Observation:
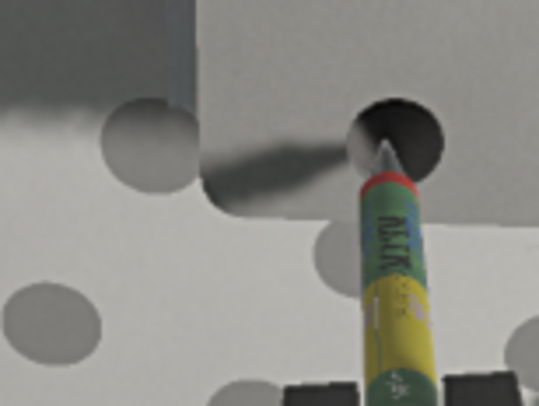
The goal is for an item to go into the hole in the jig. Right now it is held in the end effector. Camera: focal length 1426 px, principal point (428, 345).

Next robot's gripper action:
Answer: It's lined up and straight, so push it straight in.
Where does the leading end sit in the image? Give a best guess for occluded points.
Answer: (384, 142)
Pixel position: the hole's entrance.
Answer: (395, 143)
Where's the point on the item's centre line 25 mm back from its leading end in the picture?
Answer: (390, 227)
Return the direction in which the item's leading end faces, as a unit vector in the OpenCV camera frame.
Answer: [-0.05, -0.55, 0.84]
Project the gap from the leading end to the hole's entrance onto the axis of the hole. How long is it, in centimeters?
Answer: 0.02 cm
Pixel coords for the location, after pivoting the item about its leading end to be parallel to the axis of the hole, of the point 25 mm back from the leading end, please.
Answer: (390, 226)
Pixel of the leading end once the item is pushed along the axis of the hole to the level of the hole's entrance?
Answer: (384, 141)
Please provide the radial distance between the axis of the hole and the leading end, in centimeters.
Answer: 0.15 cm
